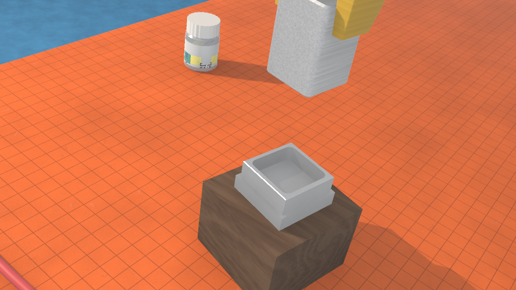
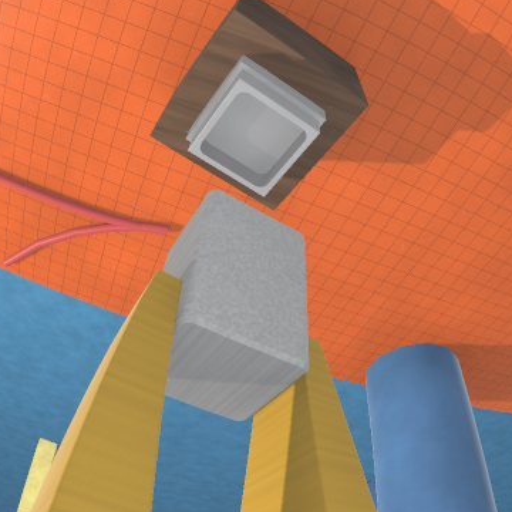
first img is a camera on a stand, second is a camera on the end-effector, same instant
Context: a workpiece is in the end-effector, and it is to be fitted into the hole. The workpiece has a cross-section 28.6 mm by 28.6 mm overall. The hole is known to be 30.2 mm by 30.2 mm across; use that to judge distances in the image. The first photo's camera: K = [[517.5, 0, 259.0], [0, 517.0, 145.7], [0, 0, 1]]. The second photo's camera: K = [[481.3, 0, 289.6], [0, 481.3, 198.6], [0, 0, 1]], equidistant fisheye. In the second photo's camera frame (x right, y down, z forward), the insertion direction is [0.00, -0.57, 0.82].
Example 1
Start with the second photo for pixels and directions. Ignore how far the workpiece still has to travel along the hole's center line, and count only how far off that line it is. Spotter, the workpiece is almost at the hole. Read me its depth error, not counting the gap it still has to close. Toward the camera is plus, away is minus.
-1.6 mm
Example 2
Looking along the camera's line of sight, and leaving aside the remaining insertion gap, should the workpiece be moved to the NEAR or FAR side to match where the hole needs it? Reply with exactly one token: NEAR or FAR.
NEAR
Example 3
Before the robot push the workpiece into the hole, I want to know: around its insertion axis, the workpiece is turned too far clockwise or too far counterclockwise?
Too far counterclockwise
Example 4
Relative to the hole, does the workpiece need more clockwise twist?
Yes.
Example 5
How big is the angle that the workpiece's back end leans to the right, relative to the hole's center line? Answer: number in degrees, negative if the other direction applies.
0.1
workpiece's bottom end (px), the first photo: [306, 77]
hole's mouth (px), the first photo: [288, 168]
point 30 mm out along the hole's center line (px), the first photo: [299, 123]
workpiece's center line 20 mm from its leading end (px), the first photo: [315, 38]
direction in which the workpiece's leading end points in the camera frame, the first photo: [-0.14, 0.79, 0.60]
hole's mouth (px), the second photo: [252, 142]
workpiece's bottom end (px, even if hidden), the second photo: [234, 246]
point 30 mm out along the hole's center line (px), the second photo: [246, 186]
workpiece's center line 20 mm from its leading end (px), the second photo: [227, 300]
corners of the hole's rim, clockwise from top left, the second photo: [241, 88], [310, 134], [262, 190], [196, 149]
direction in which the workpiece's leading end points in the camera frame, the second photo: [0.00, -0.57, 0.82]
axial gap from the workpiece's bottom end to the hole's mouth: 57.2 mm
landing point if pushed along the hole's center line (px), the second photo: [249, 145]
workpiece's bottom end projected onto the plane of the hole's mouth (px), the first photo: [286, 169]
